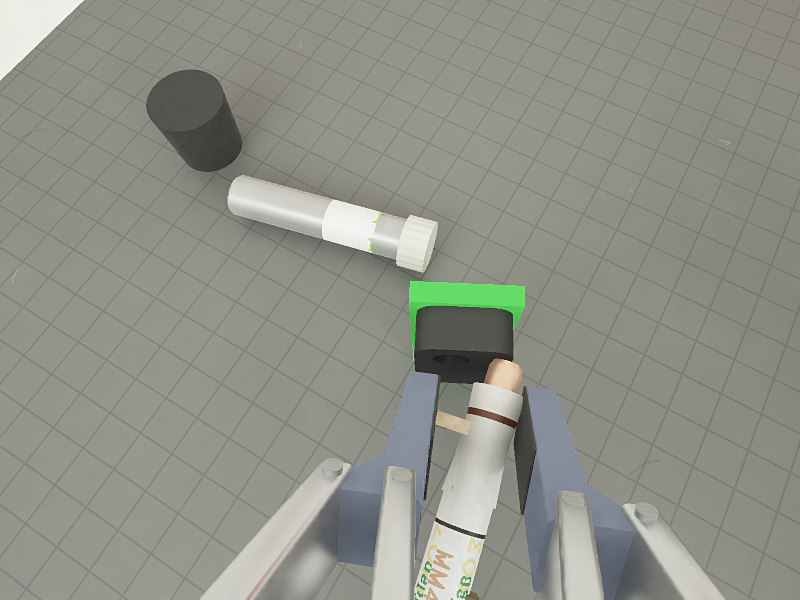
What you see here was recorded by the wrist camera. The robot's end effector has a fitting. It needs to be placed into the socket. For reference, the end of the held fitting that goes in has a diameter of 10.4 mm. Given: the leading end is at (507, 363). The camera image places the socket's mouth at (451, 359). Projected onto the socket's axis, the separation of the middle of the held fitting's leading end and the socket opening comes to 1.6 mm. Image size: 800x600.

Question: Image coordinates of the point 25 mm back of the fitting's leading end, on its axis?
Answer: (484, 442)

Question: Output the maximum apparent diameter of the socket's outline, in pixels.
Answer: 37

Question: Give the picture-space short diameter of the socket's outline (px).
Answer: 10

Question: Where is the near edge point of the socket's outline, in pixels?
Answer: (450, 354)

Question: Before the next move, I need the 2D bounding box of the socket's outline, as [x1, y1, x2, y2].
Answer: [433, 354, 470, 364]

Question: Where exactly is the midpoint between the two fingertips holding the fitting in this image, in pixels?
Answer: (477, 409)

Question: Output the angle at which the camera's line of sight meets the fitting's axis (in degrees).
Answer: 79

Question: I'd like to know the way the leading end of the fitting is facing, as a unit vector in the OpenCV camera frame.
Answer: [0.32, -0.92, 0.25]

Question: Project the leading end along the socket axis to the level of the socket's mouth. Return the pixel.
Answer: (507, 358)

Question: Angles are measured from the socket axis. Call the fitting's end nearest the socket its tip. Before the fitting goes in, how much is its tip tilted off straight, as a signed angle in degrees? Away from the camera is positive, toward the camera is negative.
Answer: -4°

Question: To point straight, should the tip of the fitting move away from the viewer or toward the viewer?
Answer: away

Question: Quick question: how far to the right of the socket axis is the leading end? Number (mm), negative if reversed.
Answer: +17.5

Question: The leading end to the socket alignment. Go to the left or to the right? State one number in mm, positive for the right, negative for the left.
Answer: -17.5

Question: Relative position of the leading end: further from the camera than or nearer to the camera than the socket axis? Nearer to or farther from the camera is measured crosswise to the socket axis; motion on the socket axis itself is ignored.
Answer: nearer

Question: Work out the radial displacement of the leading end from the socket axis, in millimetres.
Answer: 17.8
